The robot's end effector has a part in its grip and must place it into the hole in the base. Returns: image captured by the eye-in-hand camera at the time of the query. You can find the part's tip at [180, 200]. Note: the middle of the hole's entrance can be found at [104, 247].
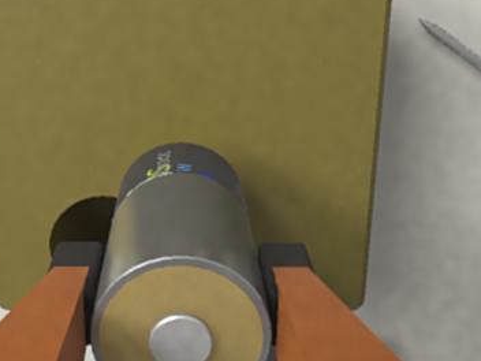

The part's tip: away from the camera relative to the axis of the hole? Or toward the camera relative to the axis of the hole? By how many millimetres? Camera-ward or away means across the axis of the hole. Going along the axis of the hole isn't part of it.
Toward, 21.8 mm
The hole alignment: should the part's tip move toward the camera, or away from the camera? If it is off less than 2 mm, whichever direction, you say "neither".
Away
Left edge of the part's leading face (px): [118, 193]
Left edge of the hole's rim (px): [49, 240]
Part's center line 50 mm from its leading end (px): [180, 339]
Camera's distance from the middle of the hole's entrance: 17.6 cm
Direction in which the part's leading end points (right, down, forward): [0.01, -0.31, 0.95]
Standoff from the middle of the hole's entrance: 17.6 mm
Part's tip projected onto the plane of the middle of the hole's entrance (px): [180, 170]
